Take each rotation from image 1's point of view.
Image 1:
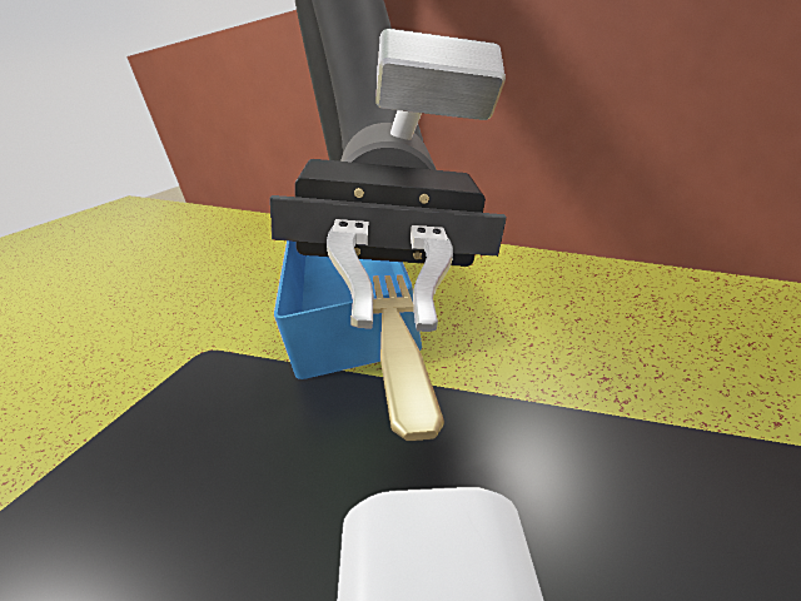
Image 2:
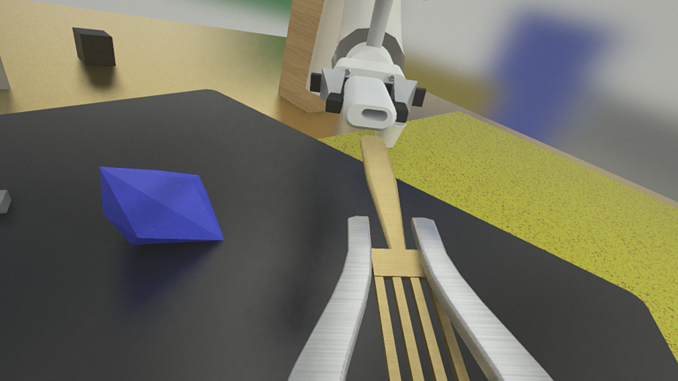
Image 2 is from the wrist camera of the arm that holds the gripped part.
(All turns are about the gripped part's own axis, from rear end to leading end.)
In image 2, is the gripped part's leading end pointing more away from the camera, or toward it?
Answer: away

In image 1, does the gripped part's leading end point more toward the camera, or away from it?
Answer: toward

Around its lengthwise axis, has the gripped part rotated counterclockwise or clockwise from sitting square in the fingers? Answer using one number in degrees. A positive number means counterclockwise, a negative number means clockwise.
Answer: +5
